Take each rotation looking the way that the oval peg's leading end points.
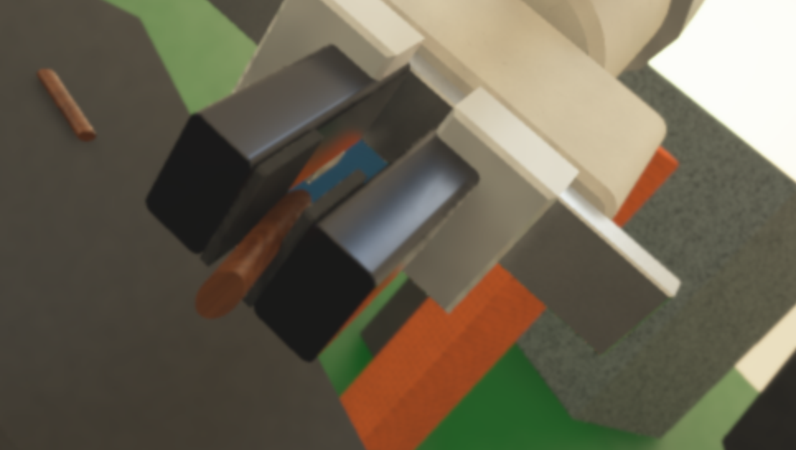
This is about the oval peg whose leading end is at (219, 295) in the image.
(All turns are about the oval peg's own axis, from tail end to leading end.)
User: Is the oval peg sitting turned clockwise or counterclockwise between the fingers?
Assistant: counterclockwise

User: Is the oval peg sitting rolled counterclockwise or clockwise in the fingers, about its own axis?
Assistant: counterclockwise
